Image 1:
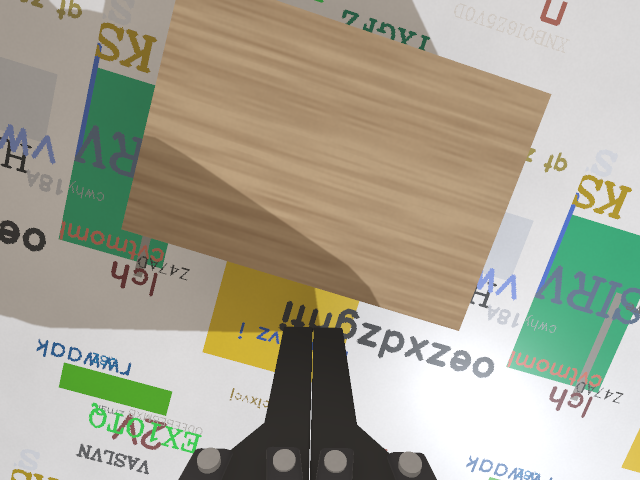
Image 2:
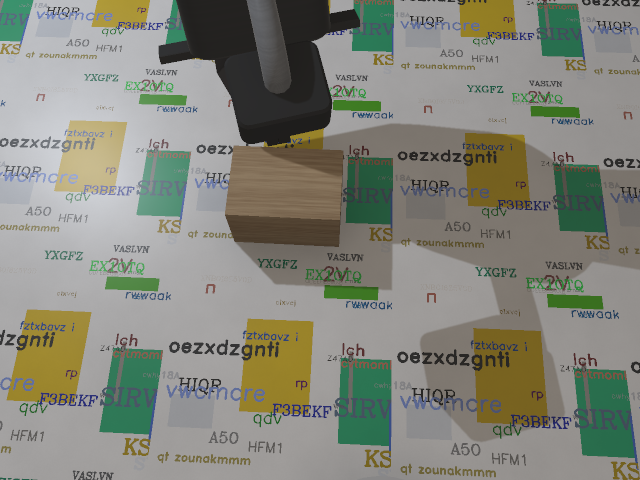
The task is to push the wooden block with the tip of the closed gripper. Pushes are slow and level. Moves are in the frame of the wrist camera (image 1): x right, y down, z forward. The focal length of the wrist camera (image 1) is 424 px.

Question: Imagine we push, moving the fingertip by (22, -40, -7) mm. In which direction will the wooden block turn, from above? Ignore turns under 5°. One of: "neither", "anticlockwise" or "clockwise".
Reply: anticlockwise

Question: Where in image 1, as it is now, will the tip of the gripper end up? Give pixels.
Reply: (390, 212)

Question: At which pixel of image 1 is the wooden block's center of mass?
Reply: (328, 163)

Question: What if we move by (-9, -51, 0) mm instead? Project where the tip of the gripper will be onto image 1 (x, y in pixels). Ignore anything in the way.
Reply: (282, 177)

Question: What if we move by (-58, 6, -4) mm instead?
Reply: (112, 372)
